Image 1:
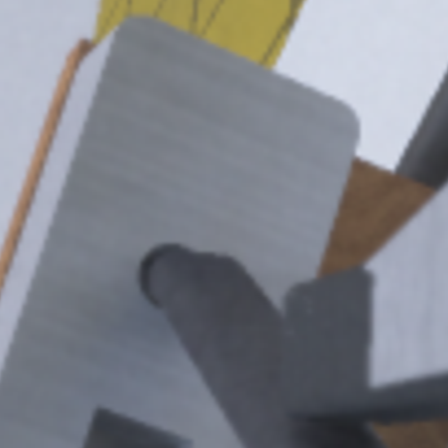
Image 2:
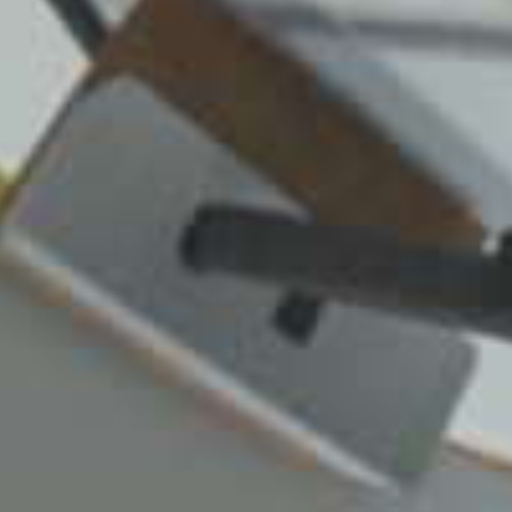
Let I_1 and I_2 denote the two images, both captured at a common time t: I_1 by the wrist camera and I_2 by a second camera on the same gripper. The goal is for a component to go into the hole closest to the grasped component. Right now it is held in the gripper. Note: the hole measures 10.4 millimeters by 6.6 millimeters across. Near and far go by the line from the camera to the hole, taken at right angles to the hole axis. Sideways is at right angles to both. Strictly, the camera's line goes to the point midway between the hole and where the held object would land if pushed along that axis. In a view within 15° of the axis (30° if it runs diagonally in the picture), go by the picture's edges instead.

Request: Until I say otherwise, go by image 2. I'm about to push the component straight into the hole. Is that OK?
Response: No. Tilt the component's back end 14.6 deg up in the image and 18.0 deg closer to the camera, pivoting on its leading end. Turn it 16.6 deg clockwise, as seen from its back end. Then guide it straight in.
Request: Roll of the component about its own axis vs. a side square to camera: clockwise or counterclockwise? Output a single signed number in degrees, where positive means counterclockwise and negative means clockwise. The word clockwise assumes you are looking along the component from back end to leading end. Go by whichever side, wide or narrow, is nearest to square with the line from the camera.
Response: -8.2
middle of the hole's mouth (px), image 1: (190,284)
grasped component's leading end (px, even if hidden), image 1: (197,280)
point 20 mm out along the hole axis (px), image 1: (257,252)
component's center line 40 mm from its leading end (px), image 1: (283,403)
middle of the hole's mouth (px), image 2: (206,237)
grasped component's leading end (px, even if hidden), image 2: (213,235)
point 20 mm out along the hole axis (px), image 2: (274,226)
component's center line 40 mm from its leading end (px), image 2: (458,287)
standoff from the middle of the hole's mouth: 2.3 mm
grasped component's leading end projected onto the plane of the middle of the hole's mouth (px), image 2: (206,236)
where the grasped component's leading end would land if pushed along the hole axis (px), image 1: (190,283)
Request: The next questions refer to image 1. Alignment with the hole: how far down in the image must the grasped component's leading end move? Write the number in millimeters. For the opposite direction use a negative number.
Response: 0.1
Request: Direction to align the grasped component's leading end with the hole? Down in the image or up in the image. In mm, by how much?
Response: down, 0.1 mm
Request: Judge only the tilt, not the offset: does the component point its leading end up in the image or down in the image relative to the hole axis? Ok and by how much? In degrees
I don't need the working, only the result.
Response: up, 16.4 deg
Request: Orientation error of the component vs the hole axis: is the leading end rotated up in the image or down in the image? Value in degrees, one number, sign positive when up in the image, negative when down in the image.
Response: 16.4
